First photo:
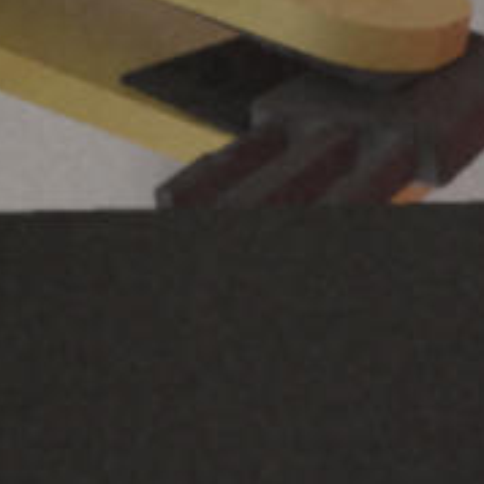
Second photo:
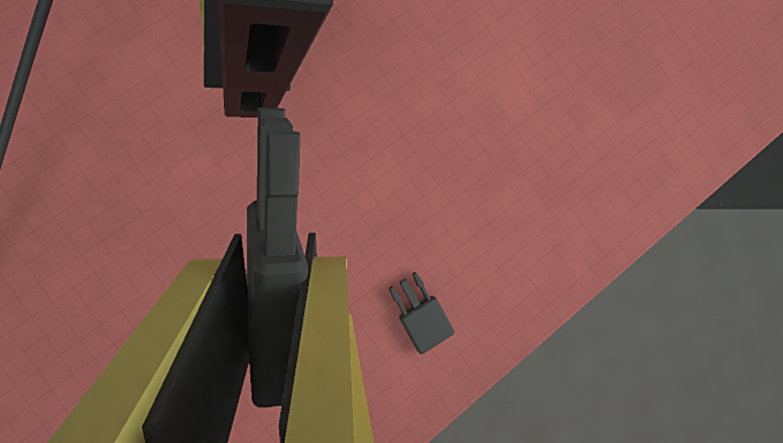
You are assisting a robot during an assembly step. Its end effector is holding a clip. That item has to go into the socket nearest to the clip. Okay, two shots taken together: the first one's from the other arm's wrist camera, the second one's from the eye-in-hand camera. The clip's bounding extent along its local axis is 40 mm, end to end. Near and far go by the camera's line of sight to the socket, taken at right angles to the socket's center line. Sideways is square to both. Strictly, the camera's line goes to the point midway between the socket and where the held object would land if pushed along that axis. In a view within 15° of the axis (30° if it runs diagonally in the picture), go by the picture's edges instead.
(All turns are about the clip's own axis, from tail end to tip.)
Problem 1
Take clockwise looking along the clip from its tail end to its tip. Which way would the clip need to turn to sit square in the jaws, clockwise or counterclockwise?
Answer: counterclockwise

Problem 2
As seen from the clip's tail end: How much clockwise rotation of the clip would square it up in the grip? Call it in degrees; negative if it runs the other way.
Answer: -14

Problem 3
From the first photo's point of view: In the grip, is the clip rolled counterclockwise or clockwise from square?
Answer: counterclockwise

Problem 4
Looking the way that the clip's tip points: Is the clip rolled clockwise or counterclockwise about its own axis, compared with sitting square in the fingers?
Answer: clockwise
